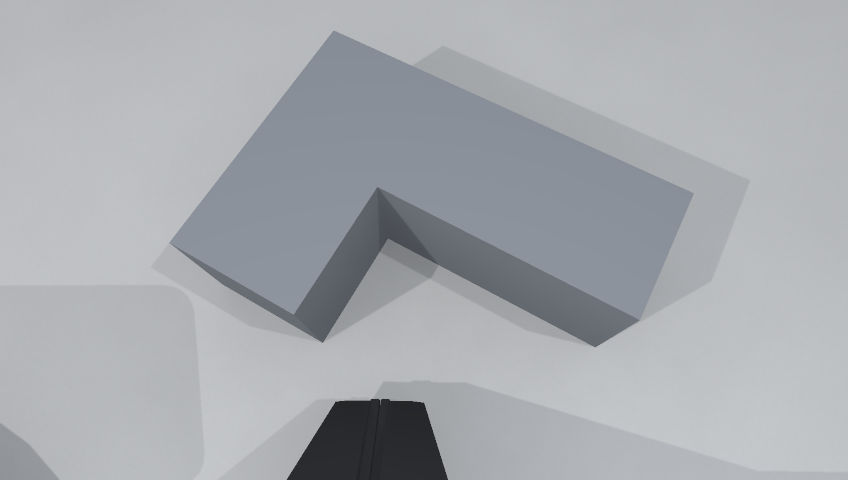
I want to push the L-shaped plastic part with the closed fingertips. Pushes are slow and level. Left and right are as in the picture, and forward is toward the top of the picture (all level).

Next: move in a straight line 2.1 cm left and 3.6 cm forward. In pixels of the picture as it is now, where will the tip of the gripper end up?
(291, 243)

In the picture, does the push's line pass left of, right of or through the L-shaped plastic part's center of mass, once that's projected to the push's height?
Left of it

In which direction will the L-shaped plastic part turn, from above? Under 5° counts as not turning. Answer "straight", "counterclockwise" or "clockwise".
clockwise
